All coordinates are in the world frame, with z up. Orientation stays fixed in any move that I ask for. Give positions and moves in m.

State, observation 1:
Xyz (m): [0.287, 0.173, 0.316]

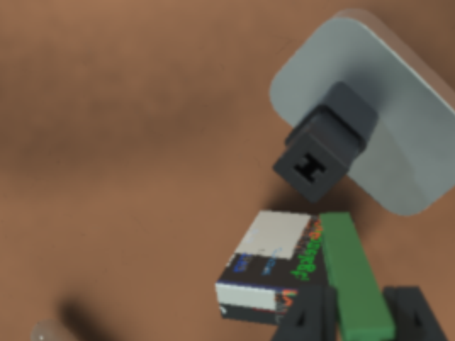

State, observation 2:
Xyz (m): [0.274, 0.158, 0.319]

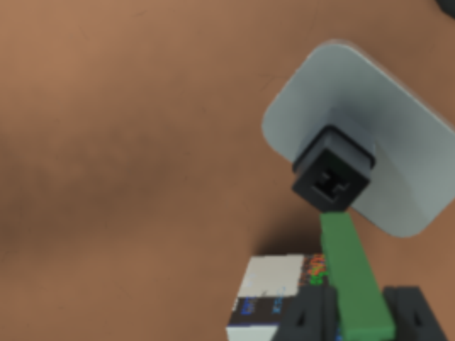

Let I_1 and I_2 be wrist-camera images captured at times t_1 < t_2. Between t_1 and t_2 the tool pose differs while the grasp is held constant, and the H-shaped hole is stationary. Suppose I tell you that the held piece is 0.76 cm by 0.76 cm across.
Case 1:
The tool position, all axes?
[0.274, 0.158, 0.319]
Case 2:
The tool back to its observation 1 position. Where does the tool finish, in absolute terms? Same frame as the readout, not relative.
[0.287, 0.173, 0.316]
